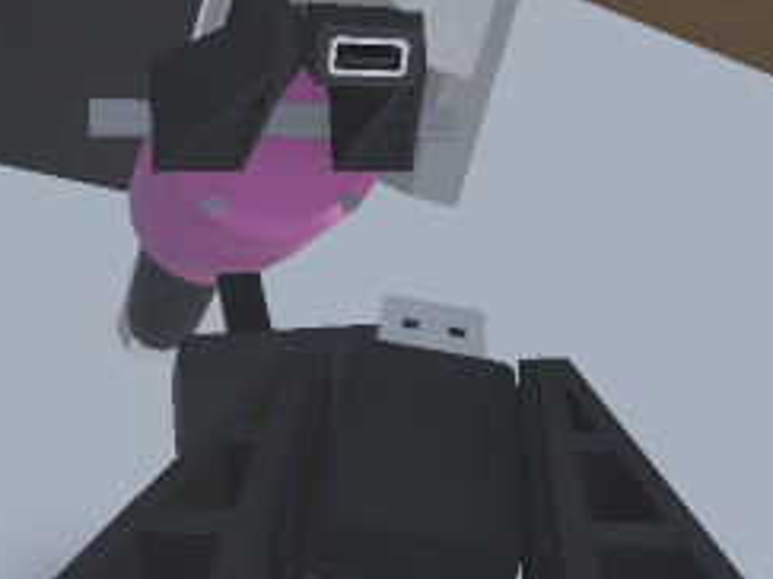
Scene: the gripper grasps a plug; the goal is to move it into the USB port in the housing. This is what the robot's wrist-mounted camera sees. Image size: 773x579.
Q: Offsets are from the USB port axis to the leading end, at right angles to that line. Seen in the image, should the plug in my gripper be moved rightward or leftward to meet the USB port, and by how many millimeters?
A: Rightward, 11.5 mm

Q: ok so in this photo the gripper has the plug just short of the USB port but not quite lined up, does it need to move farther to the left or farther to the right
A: farther to the right

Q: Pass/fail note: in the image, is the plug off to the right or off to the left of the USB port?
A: Off to the left

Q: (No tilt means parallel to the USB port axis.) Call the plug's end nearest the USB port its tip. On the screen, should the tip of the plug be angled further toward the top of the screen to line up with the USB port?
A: Yes

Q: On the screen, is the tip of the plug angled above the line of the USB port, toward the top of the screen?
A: No

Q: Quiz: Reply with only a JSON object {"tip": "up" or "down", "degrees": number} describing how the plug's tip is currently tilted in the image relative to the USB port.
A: {"tip": "down", "degrees": 3}

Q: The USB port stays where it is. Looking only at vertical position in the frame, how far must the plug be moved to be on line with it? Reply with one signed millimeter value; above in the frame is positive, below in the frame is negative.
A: +6.6 mm

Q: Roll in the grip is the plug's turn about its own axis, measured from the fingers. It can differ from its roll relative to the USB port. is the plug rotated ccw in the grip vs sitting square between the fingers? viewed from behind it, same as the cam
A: no

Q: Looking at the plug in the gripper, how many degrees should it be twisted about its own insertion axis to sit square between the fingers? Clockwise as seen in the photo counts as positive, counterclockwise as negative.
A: -11°

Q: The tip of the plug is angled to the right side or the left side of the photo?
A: It is angled to the right side.
